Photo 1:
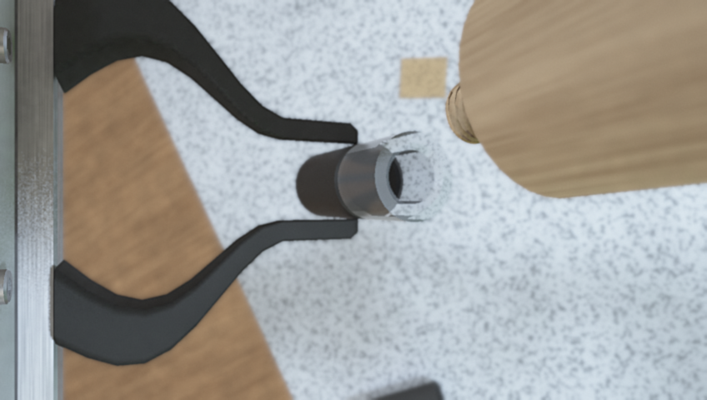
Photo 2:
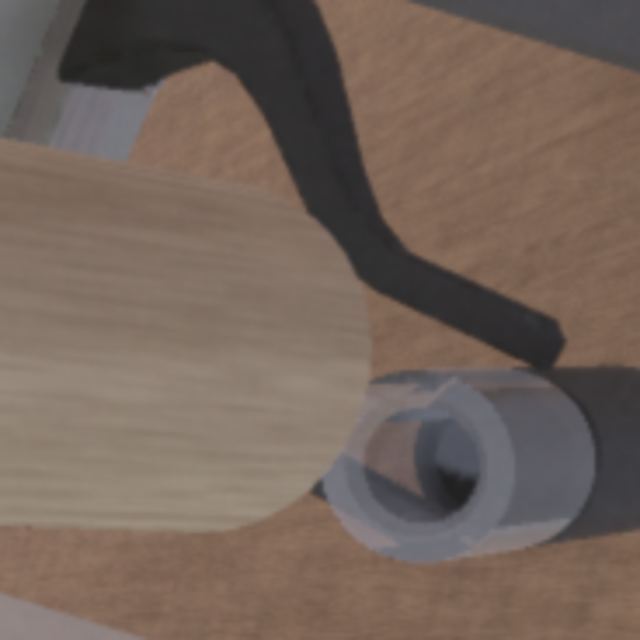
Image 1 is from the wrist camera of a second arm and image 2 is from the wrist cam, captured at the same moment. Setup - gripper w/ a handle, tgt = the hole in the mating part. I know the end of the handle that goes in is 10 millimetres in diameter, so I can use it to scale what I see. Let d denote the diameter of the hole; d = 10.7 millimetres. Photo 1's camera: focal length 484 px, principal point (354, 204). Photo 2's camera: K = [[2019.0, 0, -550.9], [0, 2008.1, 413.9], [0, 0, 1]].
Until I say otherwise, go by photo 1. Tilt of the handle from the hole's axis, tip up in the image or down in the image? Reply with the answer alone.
down
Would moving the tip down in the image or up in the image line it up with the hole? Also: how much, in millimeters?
down, 9 mm
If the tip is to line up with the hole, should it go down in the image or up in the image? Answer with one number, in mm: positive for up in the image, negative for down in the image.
-9
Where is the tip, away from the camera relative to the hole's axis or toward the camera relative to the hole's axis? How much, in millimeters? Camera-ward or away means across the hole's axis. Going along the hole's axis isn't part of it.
toward, 2 mm
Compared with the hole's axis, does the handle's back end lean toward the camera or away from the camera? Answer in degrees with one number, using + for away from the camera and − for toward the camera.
-1
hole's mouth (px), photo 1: (415, 176)
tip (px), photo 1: (470, 113)
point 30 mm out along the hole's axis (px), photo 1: (535, 165)
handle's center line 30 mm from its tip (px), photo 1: (673, 38)
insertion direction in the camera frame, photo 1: [-0.44, 0.00, 0.90]
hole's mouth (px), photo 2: (414, 466)
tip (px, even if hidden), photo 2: (298, 368)
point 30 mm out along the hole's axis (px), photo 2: (241, 480)
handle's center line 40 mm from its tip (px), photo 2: (18, 336)
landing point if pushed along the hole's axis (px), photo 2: (417, 365)
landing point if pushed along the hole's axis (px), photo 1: (397, 132)
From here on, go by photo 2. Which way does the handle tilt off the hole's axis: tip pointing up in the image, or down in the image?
down
